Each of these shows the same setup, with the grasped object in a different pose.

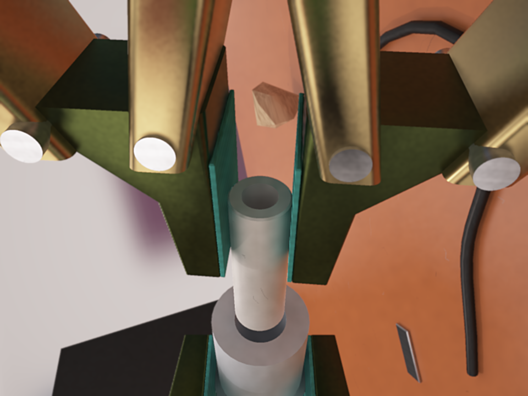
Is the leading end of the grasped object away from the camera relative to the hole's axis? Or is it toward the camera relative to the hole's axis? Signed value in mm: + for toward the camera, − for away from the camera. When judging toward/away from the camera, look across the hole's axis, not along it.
-0.1
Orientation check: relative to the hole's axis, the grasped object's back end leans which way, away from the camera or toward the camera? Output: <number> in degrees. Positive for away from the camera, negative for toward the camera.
0
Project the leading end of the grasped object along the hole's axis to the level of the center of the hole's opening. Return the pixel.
(259, 318)

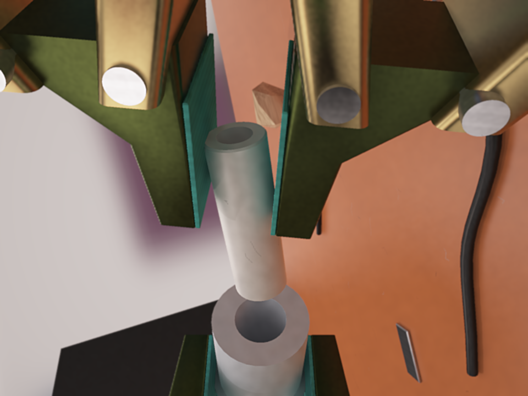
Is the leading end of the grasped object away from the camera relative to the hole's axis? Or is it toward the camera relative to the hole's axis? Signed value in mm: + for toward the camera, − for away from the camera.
-1.5
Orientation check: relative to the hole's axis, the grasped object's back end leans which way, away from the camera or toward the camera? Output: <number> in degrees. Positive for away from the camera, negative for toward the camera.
+9
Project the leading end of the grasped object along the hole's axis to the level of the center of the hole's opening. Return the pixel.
(261, 312)

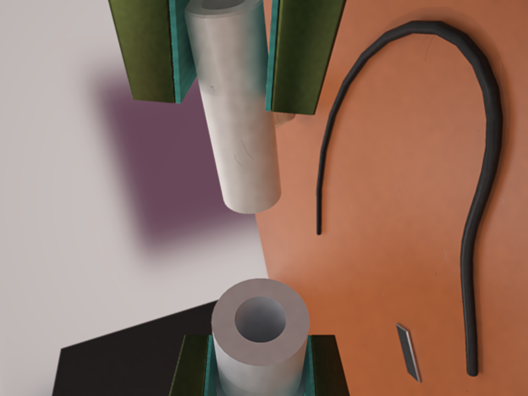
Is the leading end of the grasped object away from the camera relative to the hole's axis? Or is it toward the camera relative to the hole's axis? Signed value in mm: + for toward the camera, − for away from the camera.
-6.1
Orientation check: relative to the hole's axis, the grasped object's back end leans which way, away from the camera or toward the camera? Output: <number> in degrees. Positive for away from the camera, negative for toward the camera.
+3
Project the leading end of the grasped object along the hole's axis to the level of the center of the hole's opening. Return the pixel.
(253, 293)

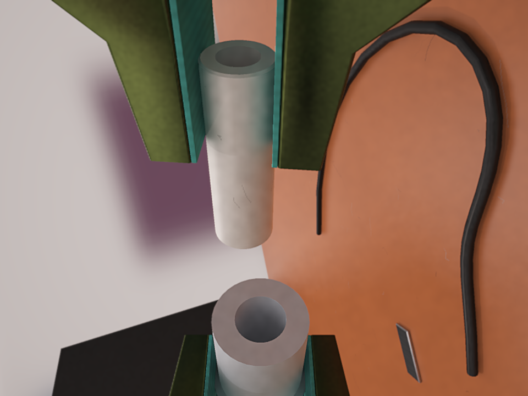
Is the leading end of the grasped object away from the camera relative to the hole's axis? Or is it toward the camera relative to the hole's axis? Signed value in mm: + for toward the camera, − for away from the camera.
-3.3
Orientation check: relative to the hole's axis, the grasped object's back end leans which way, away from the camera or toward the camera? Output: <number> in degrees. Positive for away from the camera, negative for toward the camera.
0
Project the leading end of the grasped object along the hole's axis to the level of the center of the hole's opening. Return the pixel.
(246, 304)

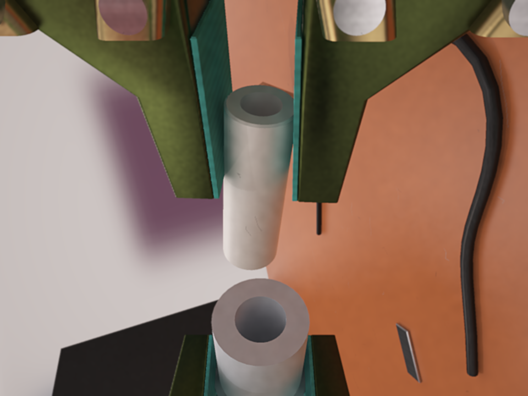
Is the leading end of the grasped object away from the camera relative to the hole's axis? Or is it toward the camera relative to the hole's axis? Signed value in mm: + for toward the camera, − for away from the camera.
-3.9
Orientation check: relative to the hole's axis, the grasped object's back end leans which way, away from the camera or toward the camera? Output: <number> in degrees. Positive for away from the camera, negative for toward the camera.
-2
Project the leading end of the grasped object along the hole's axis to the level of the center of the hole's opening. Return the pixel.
(251, 302)

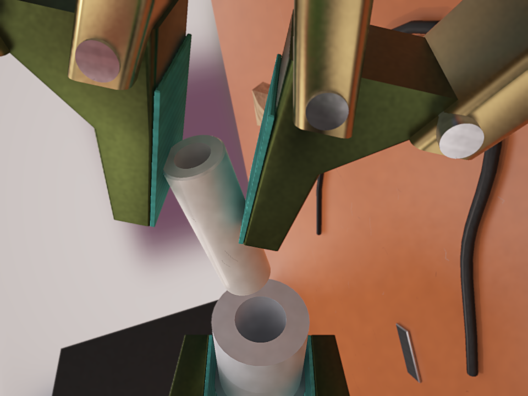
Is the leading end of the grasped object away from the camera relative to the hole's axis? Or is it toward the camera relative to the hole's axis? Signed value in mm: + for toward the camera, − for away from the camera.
-3.9
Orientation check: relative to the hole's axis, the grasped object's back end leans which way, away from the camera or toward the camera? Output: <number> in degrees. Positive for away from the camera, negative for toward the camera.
-2
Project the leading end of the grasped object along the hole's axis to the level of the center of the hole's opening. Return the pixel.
(247, 302)

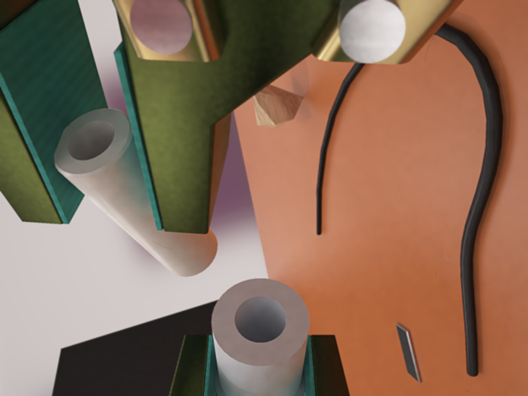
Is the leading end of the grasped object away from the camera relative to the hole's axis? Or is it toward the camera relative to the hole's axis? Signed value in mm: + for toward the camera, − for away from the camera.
-2.3
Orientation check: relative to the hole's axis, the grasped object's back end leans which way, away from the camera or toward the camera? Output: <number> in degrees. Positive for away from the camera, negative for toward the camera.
-13
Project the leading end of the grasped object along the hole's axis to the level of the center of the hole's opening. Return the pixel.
(201, 315)

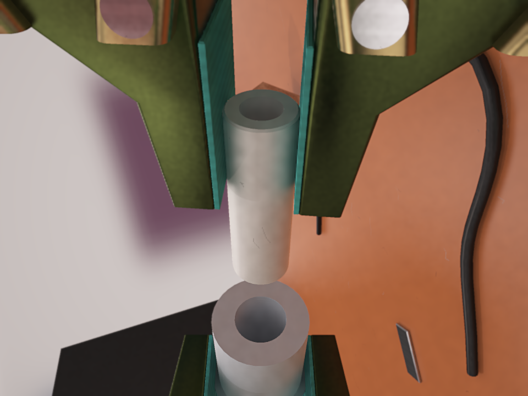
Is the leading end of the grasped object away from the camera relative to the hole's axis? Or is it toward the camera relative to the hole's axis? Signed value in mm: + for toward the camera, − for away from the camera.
0.0
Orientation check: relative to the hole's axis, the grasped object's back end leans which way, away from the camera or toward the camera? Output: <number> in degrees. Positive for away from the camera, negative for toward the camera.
0
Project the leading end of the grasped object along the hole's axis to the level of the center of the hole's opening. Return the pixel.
(260, 318)
